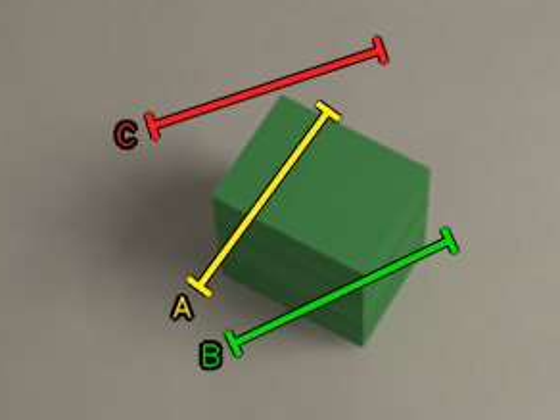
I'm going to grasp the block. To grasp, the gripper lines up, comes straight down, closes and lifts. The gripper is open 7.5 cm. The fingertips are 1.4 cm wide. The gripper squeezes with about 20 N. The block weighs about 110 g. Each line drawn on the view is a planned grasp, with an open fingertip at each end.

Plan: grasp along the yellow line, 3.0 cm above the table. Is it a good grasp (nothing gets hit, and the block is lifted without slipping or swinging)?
Yes.
